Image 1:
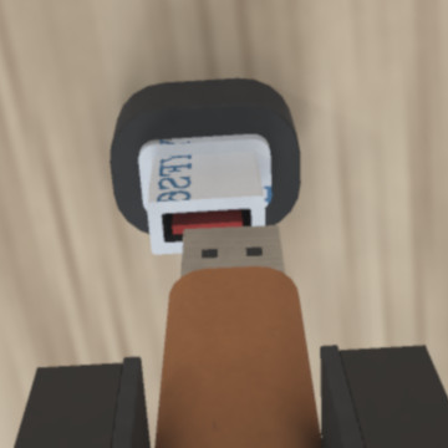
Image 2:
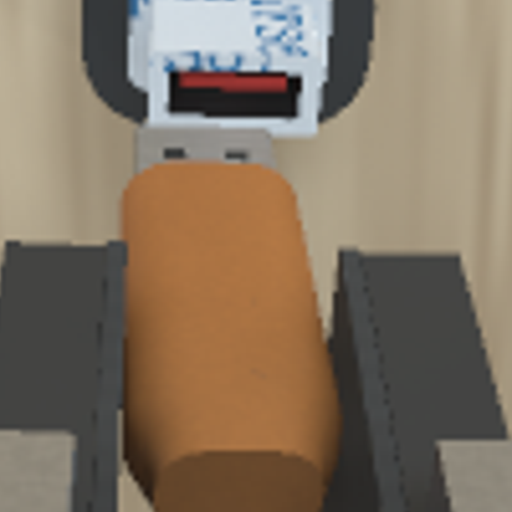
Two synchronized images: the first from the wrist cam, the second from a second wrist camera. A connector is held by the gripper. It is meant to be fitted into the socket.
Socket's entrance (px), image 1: (207, 225)
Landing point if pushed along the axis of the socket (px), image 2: (199, 113)
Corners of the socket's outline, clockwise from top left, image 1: (161, 213), (251, 207), (252, 237), (163, 243)
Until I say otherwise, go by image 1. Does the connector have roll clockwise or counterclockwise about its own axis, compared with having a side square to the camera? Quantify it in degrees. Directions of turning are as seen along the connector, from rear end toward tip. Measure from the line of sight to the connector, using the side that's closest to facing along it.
Counterclockwise, 1.3°
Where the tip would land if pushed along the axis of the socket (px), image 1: (229, 211)
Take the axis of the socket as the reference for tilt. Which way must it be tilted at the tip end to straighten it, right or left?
left
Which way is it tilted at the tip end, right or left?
right
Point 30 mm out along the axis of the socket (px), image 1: (211, 392)
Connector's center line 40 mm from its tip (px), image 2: (229, 411)
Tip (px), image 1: (232, 241)
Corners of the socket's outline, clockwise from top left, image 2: (169, 68), (302, 73), (298, 119), (167, 115)
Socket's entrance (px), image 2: (234, 94)
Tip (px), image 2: (200, 147)
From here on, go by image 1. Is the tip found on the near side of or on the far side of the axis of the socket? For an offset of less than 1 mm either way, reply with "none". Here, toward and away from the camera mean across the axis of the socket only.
Near side
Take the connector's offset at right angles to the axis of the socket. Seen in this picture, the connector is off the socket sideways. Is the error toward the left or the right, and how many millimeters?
Toward the right, 3.2 mm
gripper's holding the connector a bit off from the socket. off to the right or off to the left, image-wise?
to the right
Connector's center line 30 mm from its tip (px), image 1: (237, 432)
